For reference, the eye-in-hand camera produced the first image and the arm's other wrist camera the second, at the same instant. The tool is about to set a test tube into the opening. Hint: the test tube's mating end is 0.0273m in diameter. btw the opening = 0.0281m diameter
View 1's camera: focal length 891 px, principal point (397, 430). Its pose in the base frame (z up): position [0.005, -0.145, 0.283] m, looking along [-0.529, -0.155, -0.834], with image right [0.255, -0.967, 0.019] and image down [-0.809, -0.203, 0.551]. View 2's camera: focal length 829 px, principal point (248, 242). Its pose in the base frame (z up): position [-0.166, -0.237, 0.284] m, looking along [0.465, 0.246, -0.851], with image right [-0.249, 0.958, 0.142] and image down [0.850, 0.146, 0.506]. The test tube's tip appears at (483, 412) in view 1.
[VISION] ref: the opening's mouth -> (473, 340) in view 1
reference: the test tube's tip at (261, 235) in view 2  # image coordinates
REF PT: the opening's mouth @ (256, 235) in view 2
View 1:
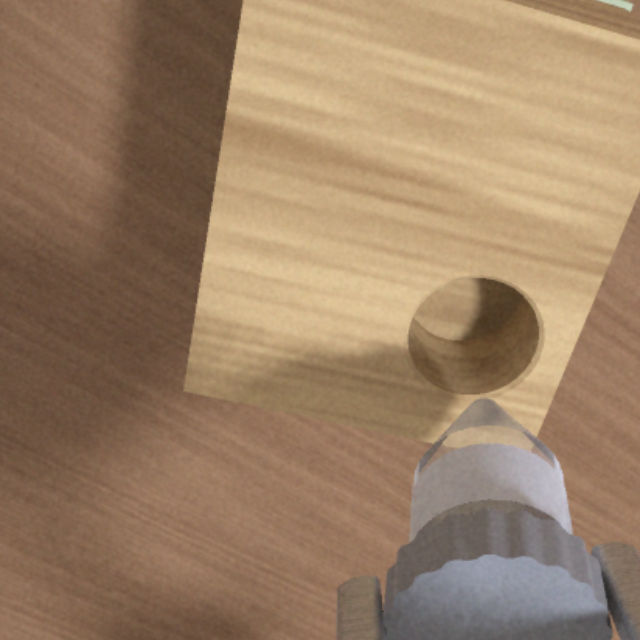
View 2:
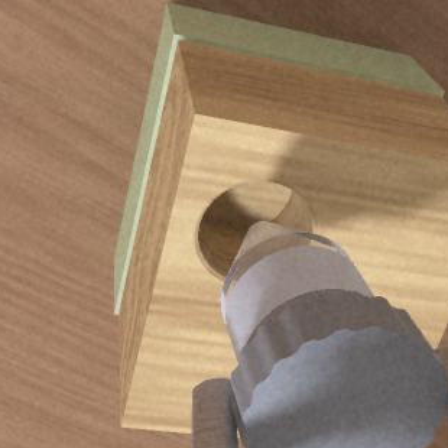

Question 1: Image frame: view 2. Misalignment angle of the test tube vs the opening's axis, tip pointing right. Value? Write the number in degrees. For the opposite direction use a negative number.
-4
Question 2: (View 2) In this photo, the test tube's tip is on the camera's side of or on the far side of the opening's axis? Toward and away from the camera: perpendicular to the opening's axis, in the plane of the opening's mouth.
camera's side
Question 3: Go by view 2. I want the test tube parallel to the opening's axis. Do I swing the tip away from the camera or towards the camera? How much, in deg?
0°
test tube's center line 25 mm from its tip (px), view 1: (487, 488)
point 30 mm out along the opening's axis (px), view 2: (278, 307)
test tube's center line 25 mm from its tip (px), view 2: (290, 295)
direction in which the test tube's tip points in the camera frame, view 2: [-0.21, -0.48, 0.85]
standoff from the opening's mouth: 14.6 mm
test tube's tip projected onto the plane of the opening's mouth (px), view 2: (252, 203)
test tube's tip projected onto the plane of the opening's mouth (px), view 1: (477, 376)
